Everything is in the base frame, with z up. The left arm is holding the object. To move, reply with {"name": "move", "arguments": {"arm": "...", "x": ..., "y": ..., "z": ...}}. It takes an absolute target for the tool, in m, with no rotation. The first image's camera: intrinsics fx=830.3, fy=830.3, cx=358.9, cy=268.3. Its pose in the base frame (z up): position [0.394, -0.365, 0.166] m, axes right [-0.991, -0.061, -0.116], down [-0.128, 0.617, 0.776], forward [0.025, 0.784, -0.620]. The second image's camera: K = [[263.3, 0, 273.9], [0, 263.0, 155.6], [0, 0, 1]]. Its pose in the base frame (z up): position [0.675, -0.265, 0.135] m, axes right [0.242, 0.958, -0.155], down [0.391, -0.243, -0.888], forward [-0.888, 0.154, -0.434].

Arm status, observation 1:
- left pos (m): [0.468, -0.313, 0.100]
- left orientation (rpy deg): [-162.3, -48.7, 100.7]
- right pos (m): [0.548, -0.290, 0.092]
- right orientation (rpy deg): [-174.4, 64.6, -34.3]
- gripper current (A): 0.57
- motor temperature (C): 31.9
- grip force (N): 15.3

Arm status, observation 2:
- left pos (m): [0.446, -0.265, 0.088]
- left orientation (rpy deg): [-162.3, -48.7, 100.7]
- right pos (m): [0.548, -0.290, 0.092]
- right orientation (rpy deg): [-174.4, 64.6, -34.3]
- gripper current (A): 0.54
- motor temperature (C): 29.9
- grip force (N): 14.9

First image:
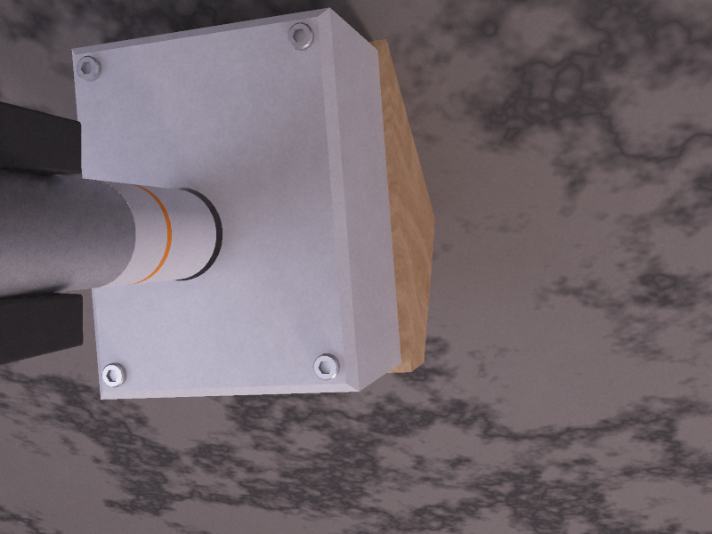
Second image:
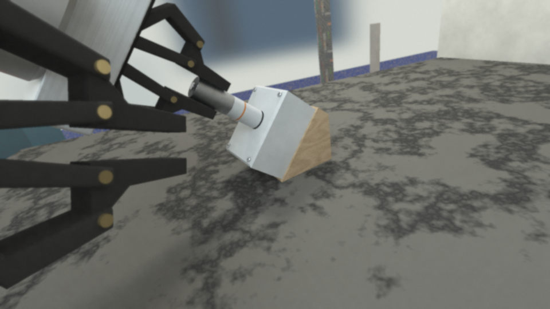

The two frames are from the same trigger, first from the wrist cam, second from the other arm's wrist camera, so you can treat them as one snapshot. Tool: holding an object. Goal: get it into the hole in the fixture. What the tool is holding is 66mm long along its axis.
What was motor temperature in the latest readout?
29.9 C

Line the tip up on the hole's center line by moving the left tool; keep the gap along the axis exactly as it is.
{"name": "move", "arguments": {"arm": "left", "x": 0.446, "y": -0.265, "z": 0.088}}
